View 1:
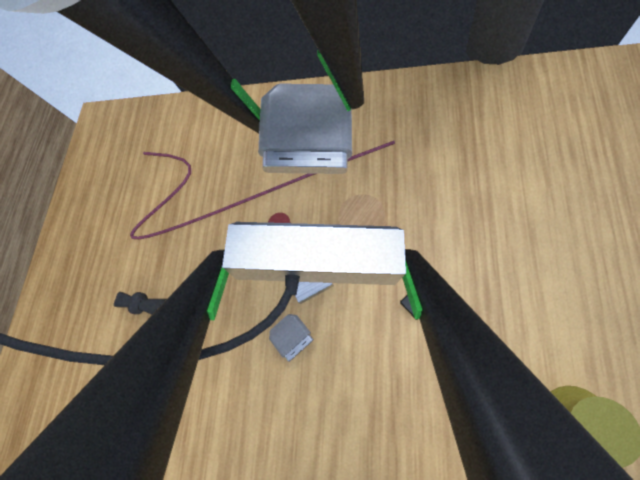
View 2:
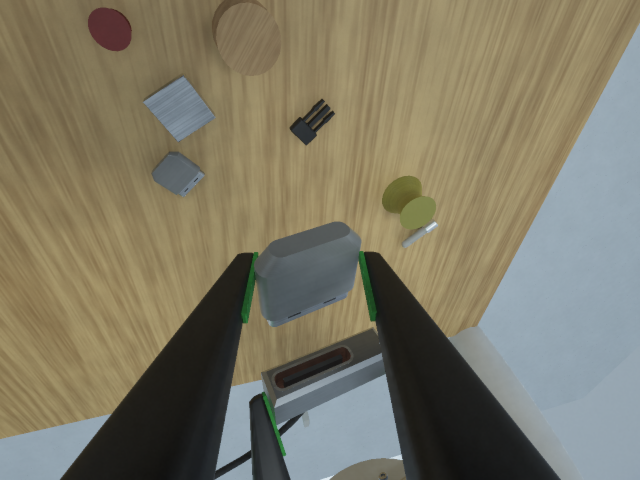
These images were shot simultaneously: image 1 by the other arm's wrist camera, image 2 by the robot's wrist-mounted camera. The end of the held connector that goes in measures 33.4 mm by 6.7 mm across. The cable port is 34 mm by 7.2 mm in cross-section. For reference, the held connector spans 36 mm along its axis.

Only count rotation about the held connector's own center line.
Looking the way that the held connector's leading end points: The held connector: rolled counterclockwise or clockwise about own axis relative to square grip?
counterclockwise
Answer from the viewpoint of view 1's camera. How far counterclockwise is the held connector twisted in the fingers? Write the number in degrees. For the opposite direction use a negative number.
-26
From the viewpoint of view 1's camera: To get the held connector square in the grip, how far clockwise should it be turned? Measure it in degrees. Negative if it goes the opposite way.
-26
